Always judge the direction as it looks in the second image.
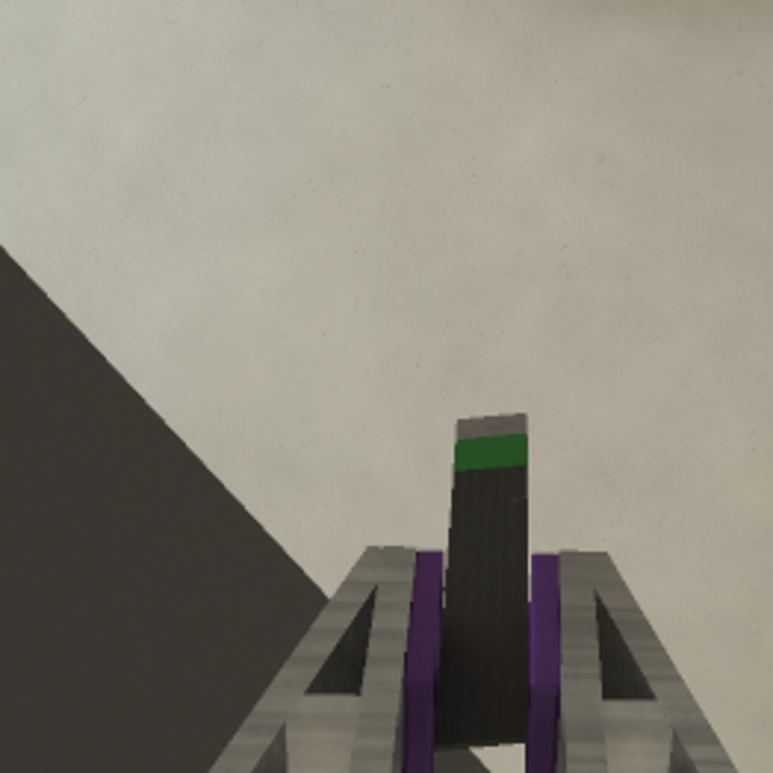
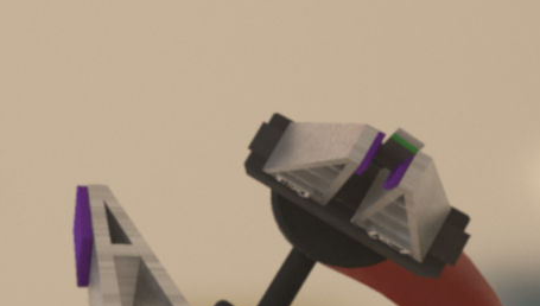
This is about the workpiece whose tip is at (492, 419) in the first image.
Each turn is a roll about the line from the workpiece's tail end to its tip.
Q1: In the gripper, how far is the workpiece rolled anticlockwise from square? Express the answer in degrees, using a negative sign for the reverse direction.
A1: -9
